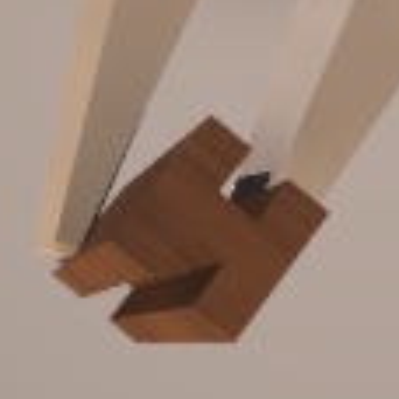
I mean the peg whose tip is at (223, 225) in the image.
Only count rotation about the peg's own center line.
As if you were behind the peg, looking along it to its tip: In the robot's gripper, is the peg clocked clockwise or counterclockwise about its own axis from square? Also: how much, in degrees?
Counterclockwise, 16.0°
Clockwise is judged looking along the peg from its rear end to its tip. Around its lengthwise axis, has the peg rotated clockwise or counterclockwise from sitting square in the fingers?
Counterclockwise
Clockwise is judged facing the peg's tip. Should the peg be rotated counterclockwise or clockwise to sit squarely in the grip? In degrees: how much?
Counterclockwise, 16.0°
